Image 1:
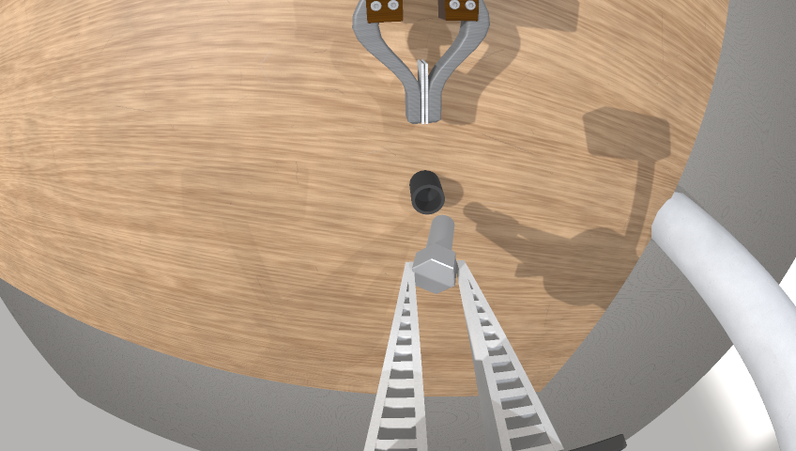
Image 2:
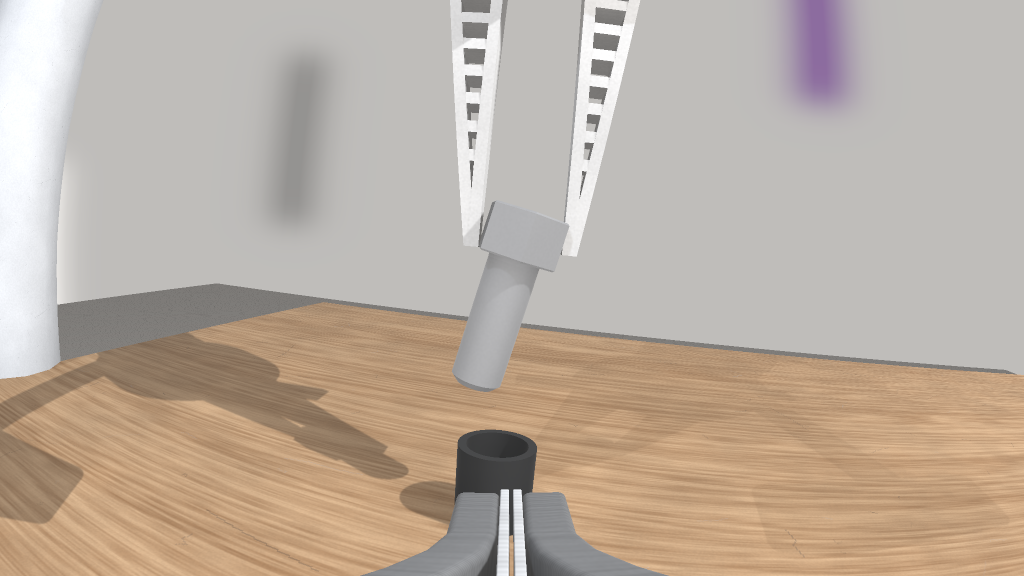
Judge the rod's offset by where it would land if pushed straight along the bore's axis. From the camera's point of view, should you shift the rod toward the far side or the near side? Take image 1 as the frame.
The near side
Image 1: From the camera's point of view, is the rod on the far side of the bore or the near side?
The far side
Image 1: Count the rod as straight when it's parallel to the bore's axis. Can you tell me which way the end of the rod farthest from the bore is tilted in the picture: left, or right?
Left
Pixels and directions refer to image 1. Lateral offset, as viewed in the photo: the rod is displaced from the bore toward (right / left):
Right
